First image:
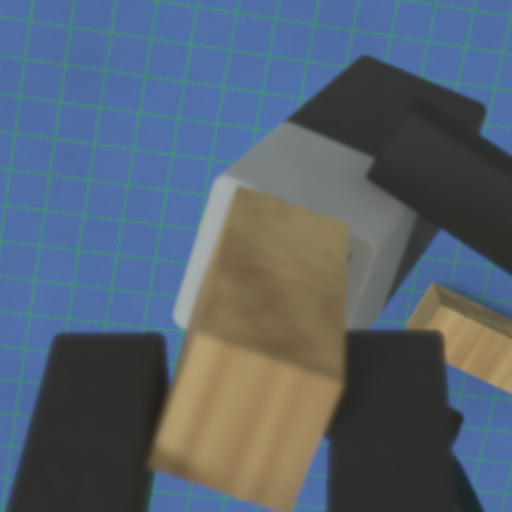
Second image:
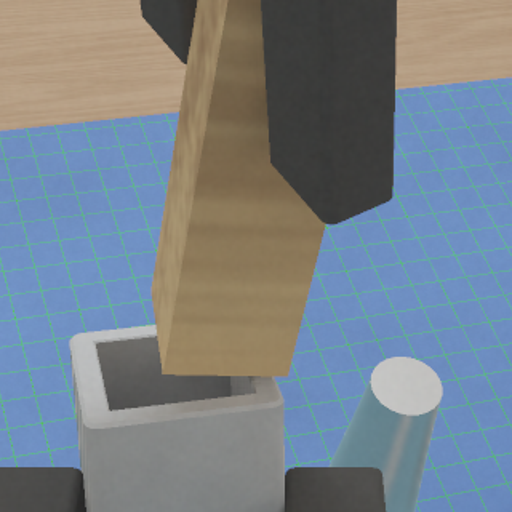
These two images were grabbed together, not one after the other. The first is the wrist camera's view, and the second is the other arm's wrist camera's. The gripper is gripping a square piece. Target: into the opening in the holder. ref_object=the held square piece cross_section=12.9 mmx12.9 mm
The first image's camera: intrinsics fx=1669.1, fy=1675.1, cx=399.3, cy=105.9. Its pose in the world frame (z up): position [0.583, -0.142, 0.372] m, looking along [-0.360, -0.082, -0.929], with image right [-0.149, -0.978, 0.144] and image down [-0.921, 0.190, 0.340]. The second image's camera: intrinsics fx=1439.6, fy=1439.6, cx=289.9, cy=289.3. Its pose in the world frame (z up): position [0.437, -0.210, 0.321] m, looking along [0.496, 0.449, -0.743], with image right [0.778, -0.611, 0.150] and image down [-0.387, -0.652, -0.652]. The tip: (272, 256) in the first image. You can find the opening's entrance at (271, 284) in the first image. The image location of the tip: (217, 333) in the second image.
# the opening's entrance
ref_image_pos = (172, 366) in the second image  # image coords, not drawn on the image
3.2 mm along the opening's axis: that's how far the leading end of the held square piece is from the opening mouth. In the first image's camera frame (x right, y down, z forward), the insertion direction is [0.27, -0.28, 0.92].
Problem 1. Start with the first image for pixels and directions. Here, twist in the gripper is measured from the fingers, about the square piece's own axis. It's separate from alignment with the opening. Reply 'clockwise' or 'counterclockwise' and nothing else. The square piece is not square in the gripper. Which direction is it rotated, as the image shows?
clockwise
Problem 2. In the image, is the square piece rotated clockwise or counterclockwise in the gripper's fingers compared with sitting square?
clockwise
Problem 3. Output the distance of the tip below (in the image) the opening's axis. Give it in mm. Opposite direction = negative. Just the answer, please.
-4.8
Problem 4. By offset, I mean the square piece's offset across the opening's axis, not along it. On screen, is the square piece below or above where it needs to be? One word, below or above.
above
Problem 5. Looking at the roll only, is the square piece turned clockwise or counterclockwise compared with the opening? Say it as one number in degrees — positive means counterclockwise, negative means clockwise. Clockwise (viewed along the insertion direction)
-2
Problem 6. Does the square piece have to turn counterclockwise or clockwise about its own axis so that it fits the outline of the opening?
counterclockwise
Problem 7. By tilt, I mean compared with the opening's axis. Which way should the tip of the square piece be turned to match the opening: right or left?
Right
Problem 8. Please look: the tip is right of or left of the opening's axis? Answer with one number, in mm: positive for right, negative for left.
+1.4
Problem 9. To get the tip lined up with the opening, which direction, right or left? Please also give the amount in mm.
left, 1.4 mm
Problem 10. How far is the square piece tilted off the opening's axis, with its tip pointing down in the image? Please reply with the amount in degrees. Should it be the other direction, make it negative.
+3
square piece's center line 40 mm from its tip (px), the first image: (247, 407)
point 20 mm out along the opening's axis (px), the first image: (204, 358)
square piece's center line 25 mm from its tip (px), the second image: (257, 134)
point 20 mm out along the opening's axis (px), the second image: (162, 189)
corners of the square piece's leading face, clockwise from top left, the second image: (150, 291), (268, 294), (287, 376), (162, 374)
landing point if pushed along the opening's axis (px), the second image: (218, 359)
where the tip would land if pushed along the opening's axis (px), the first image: (282, 246)
